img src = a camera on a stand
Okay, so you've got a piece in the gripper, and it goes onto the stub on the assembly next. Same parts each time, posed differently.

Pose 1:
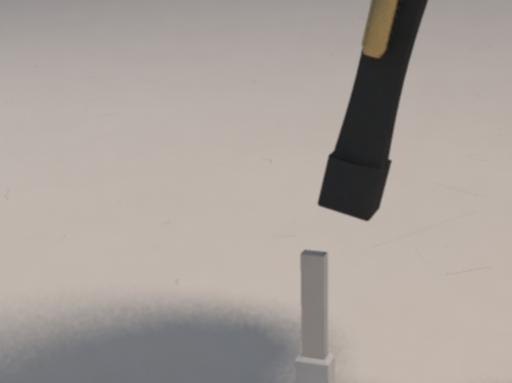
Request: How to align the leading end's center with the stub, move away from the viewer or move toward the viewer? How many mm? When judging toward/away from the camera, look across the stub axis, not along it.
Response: 20.5 mm toward
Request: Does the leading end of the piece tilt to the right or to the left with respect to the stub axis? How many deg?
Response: 13° left
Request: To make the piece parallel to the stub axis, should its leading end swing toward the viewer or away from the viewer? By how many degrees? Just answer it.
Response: 3° toward
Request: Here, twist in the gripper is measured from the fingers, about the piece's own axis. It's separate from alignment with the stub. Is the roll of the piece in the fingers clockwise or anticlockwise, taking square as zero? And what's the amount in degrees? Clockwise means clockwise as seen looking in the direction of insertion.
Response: 0°
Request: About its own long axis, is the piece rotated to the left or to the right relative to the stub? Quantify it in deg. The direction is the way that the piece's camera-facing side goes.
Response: 0°
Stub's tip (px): [314, 253]
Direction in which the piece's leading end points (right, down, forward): [-0.19, 0.88, 0.44]

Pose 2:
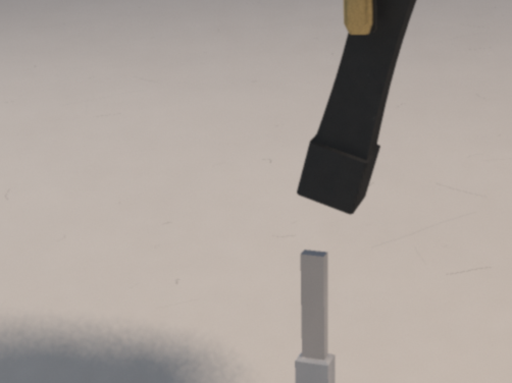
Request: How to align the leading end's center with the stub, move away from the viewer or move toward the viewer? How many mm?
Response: 1.4 mm away
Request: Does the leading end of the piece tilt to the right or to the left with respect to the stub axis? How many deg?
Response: 14° left
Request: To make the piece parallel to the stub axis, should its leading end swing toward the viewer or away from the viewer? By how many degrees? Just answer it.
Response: 10° toward
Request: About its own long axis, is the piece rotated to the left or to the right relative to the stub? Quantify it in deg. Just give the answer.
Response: 0°
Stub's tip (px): [314, 253]
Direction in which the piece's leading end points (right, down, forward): [-0.20, 0.81, 0.54]
